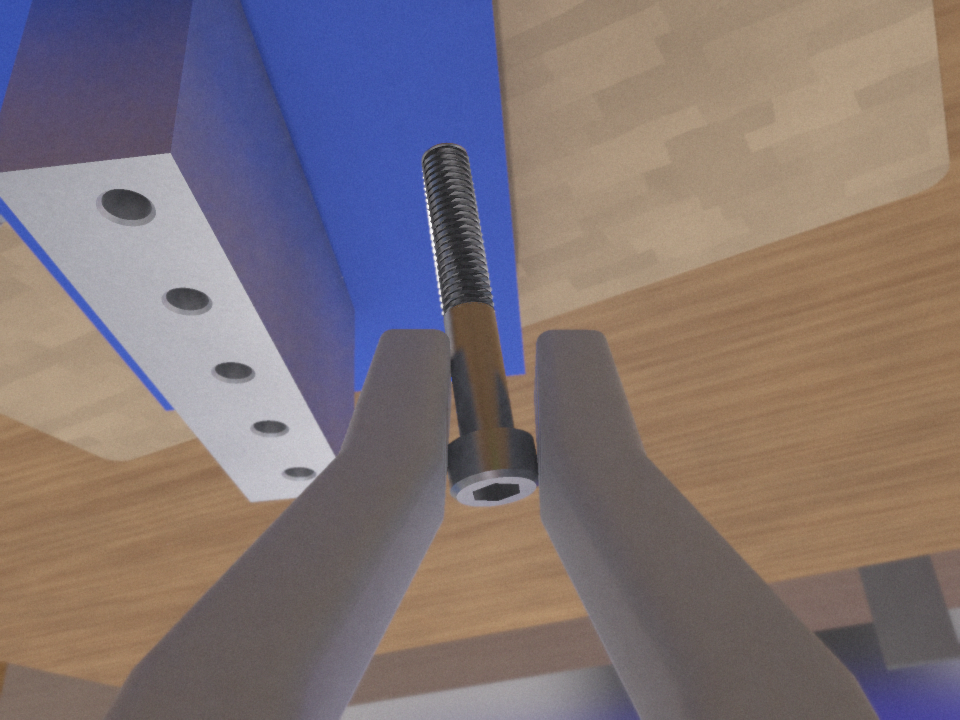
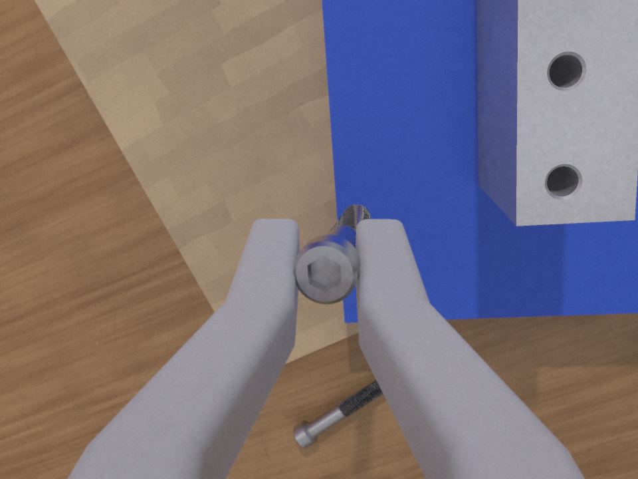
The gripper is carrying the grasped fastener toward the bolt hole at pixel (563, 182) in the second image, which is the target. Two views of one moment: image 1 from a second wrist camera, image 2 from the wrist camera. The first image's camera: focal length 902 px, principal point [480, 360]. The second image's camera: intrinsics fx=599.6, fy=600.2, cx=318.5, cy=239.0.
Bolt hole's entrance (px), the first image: [126, 208]
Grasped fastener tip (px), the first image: [444, 157]
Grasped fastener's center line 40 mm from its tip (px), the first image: [491, 457]
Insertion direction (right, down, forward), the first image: [-0.07, -0.86, 0.51]
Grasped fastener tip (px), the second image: [356, 217]
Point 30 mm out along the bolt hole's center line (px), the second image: [620, 214]
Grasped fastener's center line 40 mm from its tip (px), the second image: [328, 267]
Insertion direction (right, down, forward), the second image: [0.09, -0.26, 0.96]
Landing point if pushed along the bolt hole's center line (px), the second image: [357, 215]
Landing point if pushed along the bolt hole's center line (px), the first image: [443, 146]
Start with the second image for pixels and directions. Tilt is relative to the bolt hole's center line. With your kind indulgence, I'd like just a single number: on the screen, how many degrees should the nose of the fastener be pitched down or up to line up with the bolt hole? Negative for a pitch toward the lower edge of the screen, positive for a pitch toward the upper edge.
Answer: +2.6°
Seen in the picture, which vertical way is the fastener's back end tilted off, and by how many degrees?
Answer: Up, 2.6°
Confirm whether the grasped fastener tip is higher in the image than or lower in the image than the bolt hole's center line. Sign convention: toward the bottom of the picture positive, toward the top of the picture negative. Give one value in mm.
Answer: 7.9
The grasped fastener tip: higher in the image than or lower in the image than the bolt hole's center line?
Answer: Lower
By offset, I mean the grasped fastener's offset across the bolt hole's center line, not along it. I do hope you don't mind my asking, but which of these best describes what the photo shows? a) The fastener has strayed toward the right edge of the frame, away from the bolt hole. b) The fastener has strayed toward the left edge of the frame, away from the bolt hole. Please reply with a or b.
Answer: b
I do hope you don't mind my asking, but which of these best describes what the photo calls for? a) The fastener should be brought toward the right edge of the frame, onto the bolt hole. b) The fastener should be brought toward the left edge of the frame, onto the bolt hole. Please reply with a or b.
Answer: a
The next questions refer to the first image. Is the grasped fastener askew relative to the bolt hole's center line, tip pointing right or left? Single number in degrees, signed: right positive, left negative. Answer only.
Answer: -4.5
